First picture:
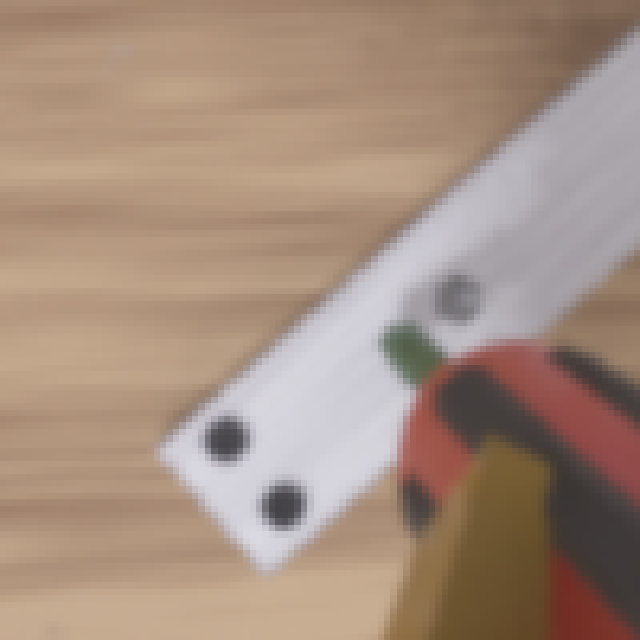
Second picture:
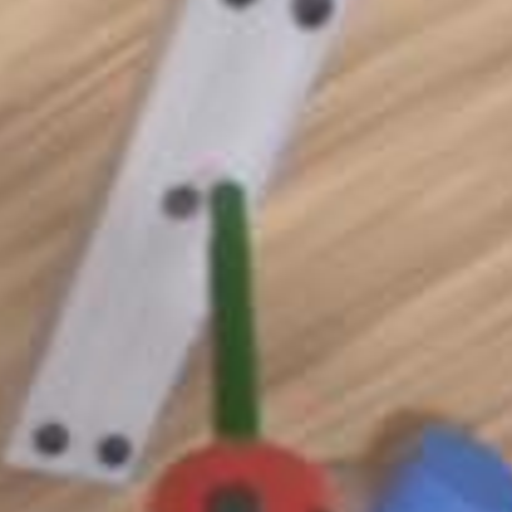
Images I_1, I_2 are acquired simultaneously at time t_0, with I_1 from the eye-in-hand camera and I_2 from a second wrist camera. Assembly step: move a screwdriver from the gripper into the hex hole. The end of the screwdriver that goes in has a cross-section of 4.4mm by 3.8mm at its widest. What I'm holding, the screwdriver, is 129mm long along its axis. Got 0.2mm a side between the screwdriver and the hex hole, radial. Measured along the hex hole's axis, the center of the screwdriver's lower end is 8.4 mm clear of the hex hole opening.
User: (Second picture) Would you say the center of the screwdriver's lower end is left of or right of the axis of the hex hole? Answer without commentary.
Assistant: Right

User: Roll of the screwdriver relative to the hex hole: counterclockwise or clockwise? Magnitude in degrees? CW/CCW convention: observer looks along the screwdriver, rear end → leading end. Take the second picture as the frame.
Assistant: Unclear from this view: probably between 1° clockwise and 31° counterclockwise. A closer look or another angle would help.

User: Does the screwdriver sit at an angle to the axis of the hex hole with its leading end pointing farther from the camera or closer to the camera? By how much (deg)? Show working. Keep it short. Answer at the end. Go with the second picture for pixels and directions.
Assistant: If it were straight, the screwdriver would be seen about 37° from end-on
It's seen about 28° from end-on
Its rear end leans 37 - 28 = 9° closer to the camera, so its leading end points farther from the camera
Answer: Farther, 9°

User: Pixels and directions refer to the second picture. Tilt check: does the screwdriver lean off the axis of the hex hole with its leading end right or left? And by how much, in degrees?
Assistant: Right, 9°

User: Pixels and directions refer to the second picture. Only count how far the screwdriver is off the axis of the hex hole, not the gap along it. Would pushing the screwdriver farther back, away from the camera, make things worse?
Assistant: No

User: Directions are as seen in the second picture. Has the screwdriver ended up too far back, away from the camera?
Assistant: No
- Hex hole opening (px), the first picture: x=458, y=299
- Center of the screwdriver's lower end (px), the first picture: x=401, y=342
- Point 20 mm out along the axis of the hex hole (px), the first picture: x=467, y=286
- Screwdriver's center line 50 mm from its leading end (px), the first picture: x=502, y=445
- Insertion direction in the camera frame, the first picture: [-0.11, 0.12, 0.99]
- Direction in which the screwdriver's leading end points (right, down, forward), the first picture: [-0.23, -0.07, 0.97]
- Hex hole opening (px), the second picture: x=181, y=204
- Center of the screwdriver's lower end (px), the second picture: x=226, y=196
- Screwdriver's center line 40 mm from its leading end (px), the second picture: x=236, y=421
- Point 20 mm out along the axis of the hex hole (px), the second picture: x=222, y=321
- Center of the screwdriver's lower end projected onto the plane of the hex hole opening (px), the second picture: x=209, y=148
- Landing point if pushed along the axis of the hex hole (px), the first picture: x=399, y=346

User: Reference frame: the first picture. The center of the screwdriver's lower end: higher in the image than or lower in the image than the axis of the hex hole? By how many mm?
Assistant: Lower, 4.4 mm

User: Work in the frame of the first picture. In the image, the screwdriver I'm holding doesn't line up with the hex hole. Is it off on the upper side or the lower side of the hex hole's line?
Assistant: lower
